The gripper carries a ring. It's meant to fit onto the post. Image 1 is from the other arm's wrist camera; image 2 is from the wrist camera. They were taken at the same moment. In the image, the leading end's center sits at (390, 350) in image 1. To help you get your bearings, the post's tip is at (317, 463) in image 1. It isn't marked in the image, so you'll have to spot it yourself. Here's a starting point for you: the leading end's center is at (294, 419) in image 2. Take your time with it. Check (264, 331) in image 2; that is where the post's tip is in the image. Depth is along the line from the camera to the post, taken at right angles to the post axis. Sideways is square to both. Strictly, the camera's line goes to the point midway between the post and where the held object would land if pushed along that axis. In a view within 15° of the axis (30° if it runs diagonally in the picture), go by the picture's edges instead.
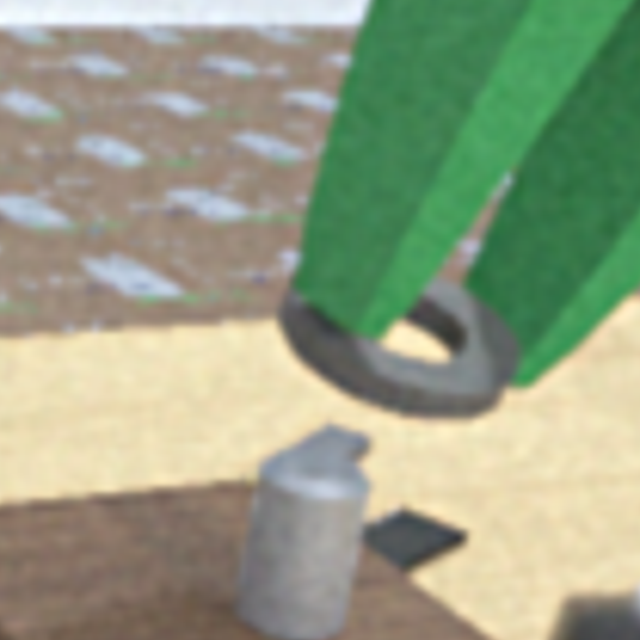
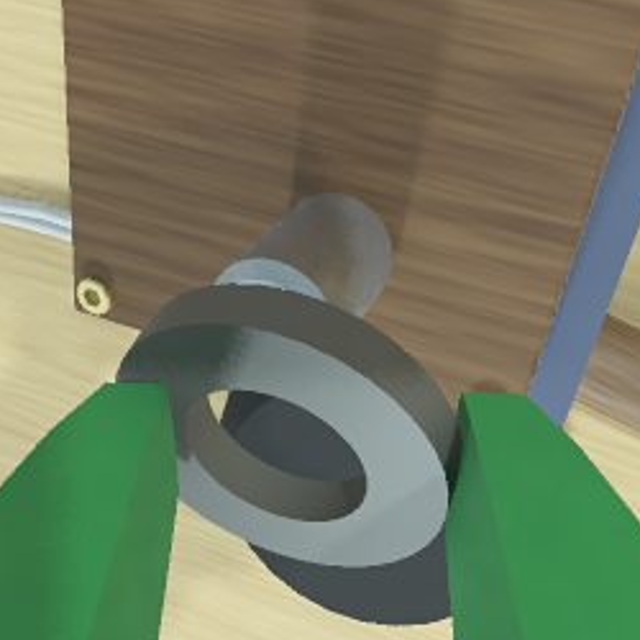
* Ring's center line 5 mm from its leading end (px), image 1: (402, 325)
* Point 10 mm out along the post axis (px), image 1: (328, 406)
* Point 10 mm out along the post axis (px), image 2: (232, 367)
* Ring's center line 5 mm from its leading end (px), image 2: (277, 453)
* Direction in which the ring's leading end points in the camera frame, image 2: [0.37, -0.76, 0.54]
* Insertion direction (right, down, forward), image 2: [0.38, -0.56, 0.74]
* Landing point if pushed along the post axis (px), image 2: (347, 345)
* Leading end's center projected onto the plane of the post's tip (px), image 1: (368, 454)
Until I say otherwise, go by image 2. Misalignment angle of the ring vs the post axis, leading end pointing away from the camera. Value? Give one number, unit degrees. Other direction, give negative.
-13.6
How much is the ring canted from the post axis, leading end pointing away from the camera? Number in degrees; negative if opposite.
-13.6
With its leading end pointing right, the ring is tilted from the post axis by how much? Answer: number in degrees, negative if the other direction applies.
-8.6
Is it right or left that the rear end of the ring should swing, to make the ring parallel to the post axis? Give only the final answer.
Left
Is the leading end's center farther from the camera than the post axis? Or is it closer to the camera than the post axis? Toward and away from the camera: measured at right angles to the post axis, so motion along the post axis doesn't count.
Closer
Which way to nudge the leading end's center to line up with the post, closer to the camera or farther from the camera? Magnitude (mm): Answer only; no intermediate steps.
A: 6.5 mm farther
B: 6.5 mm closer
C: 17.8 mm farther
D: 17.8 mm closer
A
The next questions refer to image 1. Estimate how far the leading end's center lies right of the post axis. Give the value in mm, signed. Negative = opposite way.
7.7
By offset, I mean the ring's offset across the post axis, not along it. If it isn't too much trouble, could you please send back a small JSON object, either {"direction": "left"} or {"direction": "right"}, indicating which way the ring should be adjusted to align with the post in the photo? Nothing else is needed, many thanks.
{"direction": "left"}
